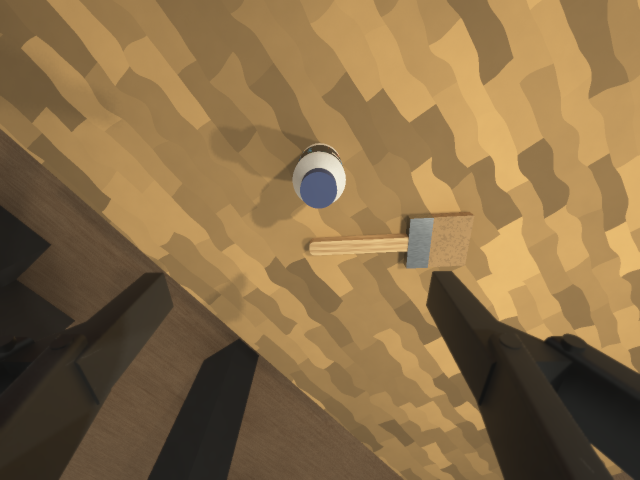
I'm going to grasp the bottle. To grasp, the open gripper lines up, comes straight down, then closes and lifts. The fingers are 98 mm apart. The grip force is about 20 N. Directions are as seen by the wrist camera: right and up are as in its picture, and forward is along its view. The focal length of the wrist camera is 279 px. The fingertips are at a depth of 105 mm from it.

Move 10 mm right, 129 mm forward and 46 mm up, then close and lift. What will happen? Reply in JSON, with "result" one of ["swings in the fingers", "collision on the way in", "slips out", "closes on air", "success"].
{"result": "slips out"}

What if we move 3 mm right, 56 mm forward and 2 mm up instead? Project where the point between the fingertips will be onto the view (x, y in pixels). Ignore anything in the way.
(311, 269)
